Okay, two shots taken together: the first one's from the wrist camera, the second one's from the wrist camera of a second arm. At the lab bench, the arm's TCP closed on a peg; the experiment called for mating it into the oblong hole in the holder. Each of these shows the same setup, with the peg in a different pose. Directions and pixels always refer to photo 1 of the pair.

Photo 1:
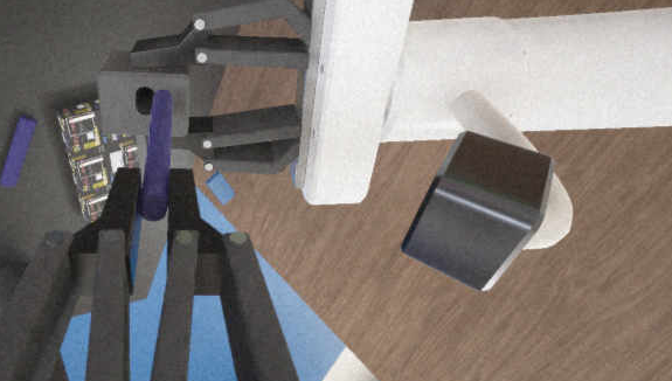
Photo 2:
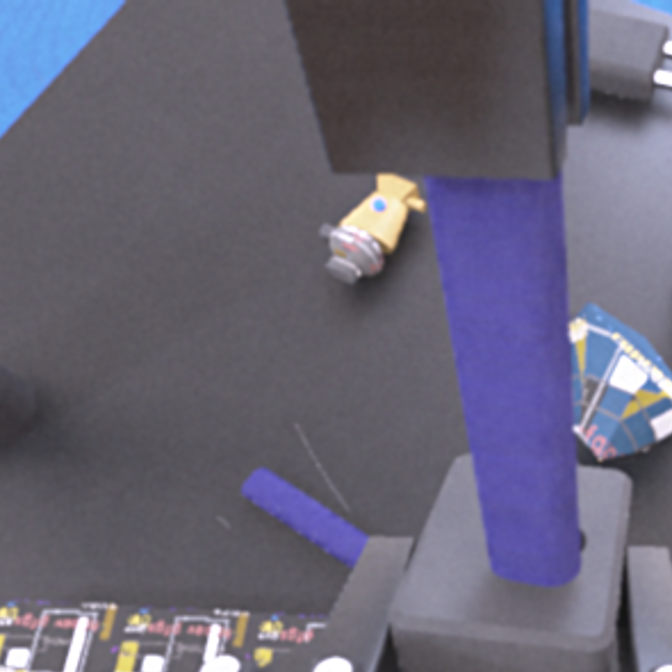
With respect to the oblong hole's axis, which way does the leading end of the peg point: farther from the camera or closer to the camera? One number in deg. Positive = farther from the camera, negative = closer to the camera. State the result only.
-4.1
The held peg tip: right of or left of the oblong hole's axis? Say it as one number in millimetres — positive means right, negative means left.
8.2
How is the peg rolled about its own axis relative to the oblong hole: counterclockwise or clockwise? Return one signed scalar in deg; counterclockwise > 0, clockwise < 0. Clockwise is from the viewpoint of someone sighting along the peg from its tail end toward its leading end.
-9.4
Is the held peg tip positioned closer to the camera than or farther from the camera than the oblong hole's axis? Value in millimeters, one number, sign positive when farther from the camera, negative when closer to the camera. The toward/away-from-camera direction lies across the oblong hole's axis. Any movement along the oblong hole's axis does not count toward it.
-1.8
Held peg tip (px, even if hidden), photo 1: (162, 102)
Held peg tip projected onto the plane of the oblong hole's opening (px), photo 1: (162, 101)

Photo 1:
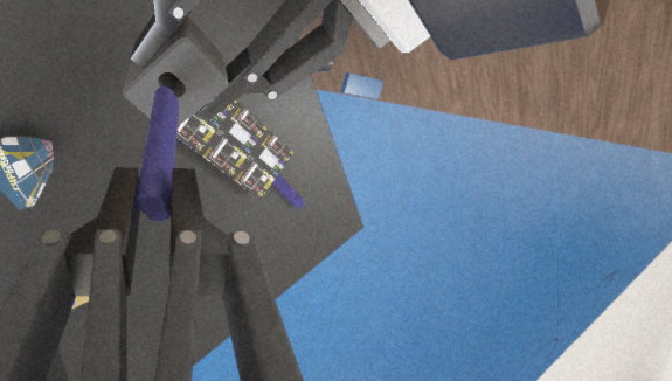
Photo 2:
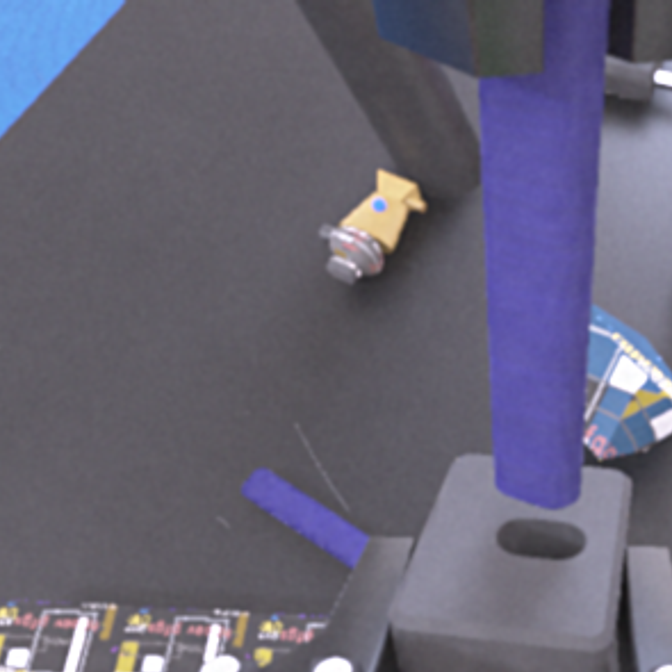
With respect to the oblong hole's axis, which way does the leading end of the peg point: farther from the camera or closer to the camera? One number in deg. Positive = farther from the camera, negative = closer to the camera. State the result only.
-1.3
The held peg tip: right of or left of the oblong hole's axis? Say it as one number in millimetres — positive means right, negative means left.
-1.8
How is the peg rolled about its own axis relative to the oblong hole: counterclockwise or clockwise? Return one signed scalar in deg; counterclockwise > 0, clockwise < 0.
-17.7
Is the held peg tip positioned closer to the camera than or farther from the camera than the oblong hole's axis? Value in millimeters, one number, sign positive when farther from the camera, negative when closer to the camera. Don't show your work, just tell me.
4.1
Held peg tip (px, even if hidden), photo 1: (167, 98)
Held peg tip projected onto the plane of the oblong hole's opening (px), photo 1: (167, 92)

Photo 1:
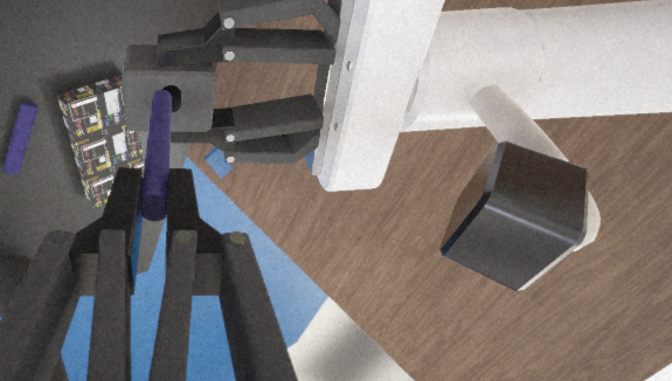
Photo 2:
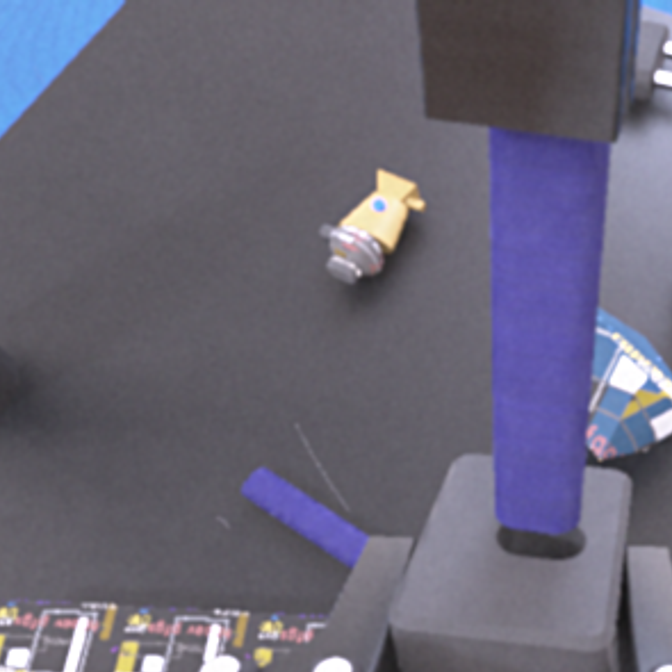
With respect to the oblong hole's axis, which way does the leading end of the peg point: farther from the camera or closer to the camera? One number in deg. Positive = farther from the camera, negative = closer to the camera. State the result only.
1.2
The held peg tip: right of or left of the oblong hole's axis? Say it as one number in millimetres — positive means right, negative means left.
-4.4
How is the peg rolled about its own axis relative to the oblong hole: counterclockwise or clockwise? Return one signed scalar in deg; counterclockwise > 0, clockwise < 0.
0.0
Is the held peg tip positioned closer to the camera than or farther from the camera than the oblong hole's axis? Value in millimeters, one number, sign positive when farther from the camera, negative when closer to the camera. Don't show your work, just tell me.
1.2
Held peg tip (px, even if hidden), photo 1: (162, 102)
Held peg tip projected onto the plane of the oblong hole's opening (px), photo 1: (162, 101)

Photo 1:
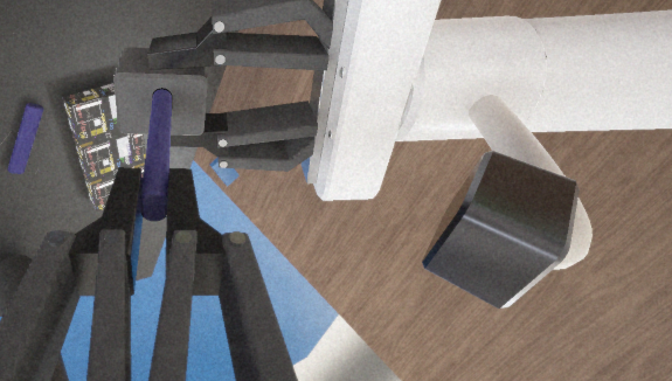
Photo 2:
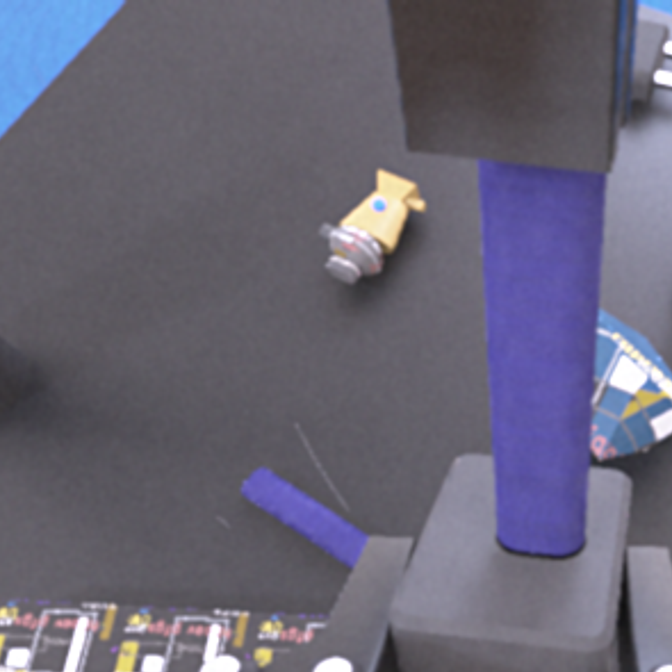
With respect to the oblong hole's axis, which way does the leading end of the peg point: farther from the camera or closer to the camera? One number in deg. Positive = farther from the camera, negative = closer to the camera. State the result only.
0.0
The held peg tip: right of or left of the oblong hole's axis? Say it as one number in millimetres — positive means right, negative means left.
0.0
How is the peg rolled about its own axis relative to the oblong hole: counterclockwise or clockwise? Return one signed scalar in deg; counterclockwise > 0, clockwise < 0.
0.0
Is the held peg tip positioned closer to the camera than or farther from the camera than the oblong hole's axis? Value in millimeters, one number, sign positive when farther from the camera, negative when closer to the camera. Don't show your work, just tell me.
0.0
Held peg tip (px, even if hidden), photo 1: (162, 102)
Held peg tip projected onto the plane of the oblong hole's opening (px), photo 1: (162, 102)

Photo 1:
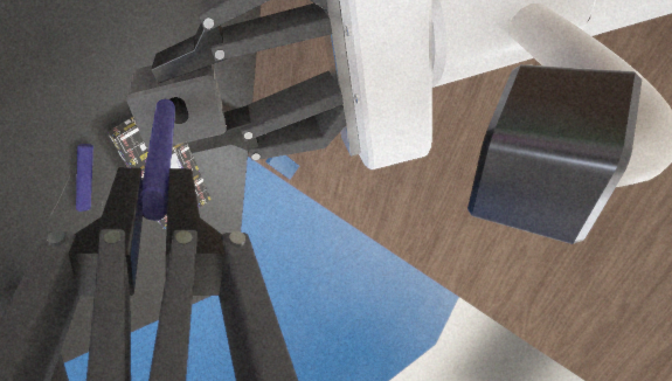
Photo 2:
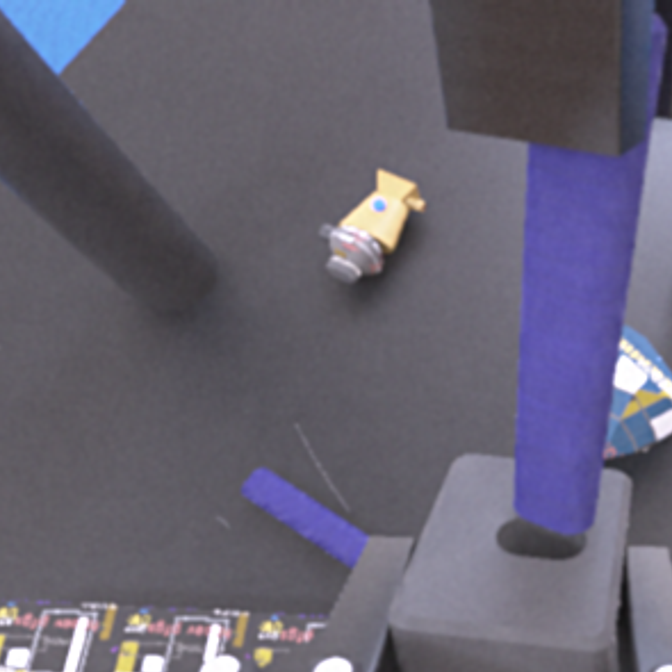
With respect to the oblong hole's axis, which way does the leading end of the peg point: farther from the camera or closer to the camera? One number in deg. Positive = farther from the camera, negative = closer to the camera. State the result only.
3.0
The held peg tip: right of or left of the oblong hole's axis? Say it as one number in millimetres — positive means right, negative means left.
-6.1
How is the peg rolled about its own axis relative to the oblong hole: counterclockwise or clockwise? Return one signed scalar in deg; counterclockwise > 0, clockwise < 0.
-17.0
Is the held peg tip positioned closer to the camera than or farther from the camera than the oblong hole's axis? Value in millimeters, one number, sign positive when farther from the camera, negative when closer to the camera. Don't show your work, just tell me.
0.9
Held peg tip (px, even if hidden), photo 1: (165, 112)
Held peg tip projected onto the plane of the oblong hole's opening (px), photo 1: (165, 111)

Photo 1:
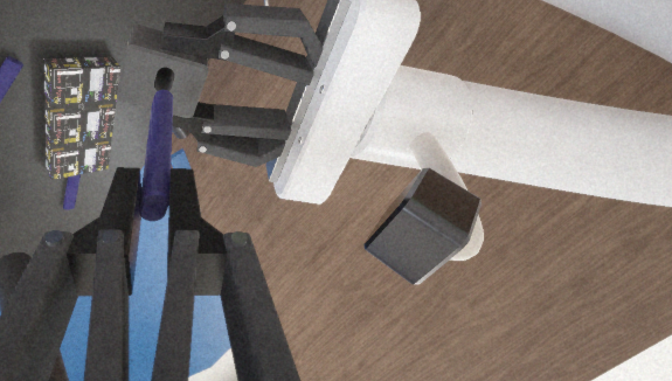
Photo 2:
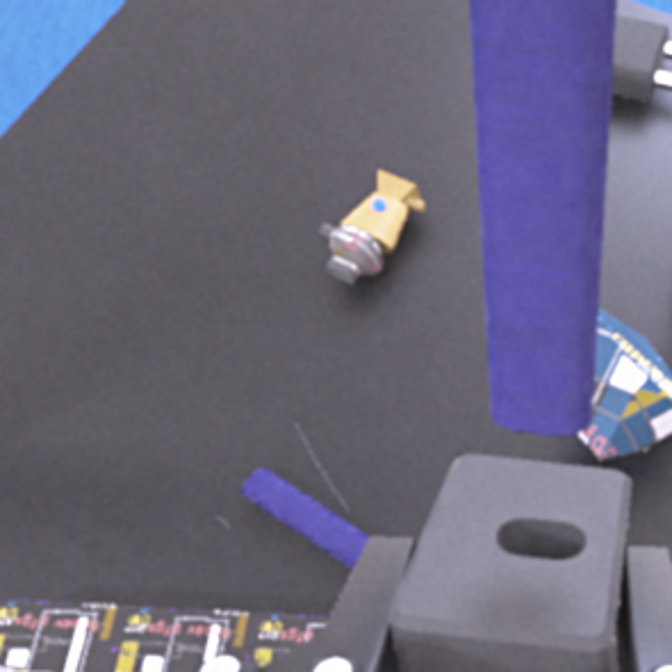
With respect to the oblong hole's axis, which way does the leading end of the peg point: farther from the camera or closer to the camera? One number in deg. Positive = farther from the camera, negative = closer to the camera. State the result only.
0.0
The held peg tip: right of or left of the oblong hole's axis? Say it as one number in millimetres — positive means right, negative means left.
-0.2
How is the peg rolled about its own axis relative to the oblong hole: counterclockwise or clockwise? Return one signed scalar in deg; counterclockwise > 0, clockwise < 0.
0.0
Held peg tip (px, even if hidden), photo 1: (162, 102)
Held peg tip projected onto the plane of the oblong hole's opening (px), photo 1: (164, 80)
